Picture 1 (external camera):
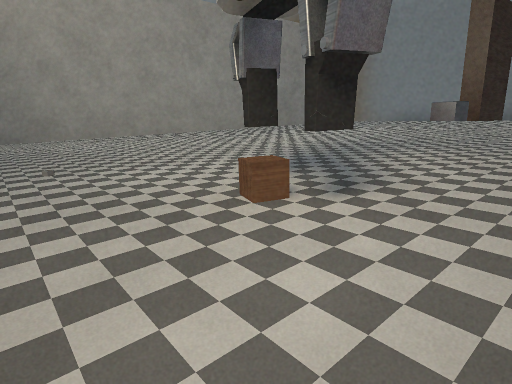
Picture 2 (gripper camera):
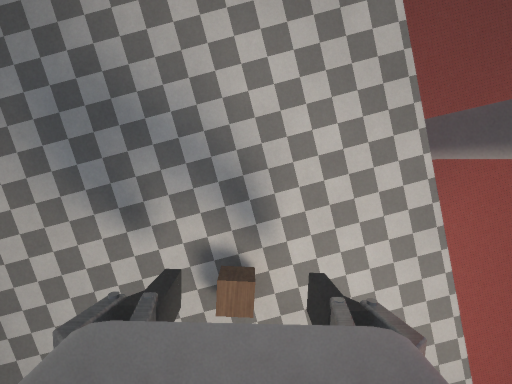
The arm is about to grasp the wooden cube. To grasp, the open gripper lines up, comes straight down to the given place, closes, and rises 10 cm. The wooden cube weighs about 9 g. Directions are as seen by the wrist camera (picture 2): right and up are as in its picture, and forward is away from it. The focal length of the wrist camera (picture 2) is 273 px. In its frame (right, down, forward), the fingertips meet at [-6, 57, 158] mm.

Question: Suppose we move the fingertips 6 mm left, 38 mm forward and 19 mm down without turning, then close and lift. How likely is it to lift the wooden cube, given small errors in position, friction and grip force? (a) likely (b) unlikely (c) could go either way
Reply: a
